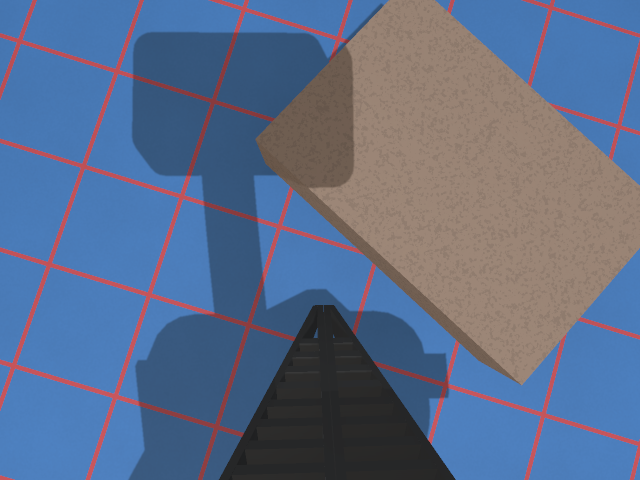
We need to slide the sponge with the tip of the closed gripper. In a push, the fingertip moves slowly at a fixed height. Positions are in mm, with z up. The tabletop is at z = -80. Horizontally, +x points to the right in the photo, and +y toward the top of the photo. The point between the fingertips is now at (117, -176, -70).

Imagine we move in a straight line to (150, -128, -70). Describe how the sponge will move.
It slides, and turns clockwise by about 15° (seen from above).
